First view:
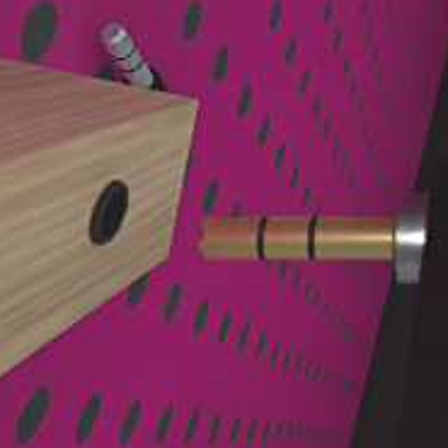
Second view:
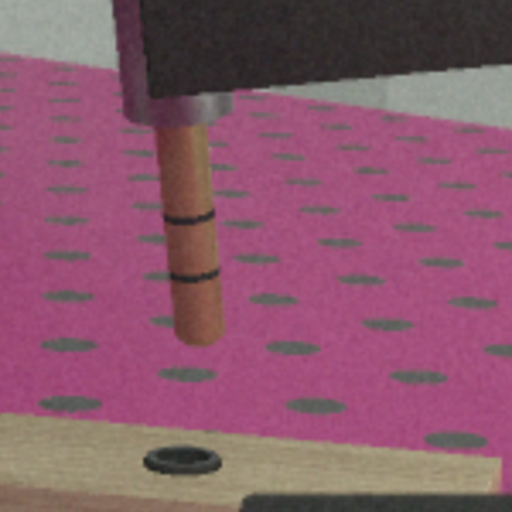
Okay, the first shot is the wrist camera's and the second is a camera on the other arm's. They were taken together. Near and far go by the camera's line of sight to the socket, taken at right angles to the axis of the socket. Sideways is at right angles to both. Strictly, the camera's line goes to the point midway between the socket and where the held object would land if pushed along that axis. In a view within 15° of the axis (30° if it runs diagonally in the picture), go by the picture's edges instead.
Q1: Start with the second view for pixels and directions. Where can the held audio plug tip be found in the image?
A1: [200, 339]
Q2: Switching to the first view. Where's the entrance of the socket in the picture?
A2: [113, 213]
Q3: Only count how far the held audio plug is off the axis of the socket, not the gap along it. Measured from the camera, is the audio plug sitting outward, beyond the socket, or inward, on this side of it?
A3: Inward
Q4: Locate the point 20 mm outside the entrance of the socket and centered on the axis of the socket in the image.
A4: [237, 240]
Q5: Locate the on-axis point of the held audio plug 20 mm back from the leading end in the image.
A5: [334, 237]
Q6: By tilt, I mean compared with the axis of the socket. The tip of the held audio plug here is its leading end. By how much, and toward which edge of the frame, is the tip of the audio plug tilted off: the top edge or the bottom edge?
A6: 12° toward the bottom edge
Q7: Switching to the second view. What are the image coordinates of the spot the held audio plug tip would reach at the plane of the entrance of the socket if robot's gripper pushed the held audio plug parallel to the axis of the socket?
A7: [198, 457]
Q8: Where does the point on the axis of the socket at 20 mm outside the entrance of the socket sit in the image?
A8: [186, 302]
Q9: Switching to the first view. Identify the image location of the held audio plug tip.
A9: [203, 237]
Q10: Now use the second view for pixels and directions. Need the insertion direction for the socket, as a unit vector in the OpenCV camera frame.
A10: [-0.05, 0.96, 0.27]
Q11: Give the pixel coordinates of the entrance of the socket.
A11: [182, 456]
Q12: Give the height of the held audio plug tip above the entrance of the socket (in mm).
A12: 15.4
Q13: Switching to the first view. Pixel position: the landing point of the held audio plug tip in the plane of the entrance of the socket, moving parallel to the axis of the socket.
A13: [107, 217]
